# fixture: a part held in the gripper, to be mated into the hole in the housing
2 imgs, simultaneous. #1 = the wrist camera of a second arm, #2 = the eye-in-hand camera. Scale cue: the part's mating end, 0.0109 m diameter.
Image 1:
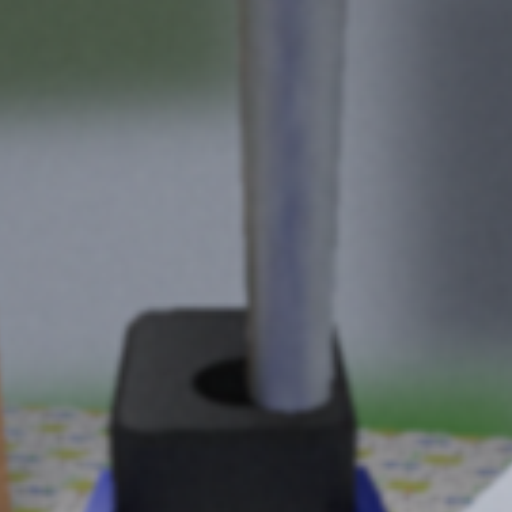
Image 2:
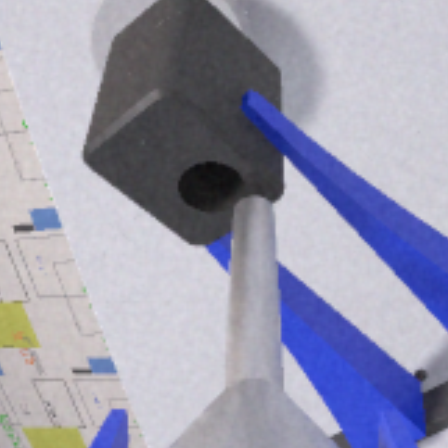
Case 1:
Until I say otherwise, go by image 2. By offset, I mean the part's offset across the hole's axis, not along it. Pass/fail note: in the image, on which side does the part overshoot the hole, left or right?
Right

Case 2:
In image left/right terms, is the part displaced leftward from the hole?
No

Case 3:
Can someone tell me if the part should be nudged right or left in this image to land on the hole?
It should be nudged left.

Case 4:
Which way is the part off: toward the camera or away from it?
Away from the camera, 4 mm.

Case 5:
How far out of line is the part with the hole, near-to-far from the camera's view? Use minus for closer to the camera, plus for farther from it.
+4 mm
